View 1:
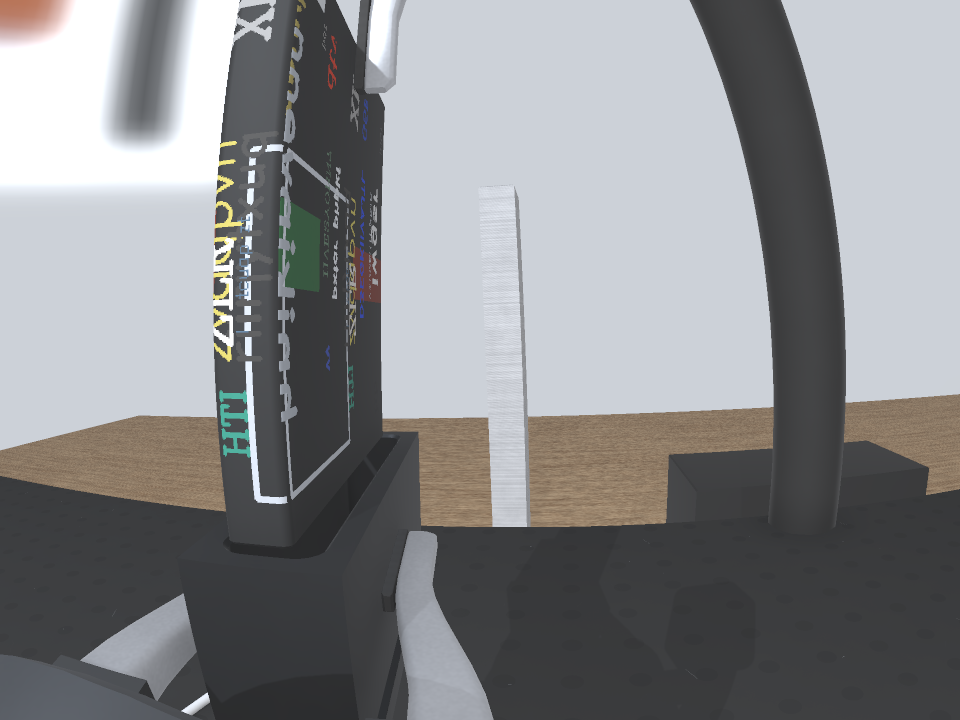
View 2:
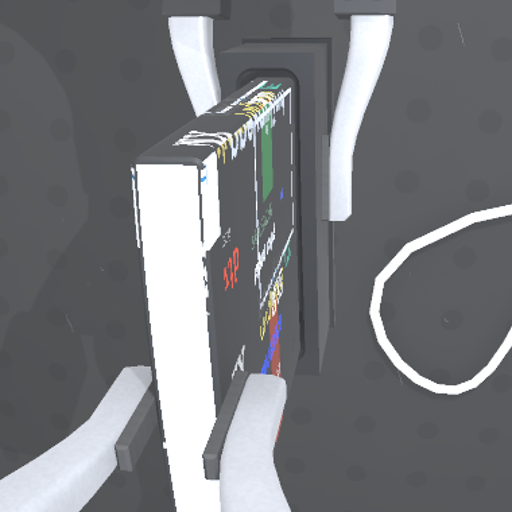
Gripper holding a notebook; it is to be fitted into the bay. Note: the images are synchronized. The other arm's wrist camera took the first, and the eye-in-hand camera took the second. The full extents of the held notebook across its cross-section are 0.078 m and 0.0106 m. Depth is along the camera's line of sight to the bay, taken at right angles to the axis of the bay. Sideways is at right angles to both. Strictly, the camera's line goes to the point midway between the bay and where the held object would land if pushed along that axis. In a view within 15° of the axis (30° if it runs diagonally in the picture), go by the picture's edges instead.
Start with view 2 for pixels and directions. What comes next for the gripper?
It's lined up and straight, so slide it straight in.
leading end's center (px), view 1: (327, 474)
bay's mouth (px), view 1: (337, 475)
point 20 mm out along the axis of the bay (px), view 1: (333, 381)
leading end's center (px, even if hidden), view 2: (277, 222)
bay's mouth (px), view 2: (270, 224)
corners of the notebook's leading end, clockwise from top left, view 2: (255, 78), (292, 78), (298, 351), (265, 350)
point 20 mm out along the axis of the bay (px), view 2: (257, 250)
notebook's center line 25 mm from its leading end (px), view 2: (261, 254)
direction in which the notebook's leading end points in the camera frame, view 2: [0.02, -0.19, 0.98]
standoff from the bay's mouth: 0.0 cm
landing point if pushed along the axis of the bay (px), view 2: (277, 222)
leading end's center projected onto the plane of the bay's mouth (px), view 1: (328, 475)
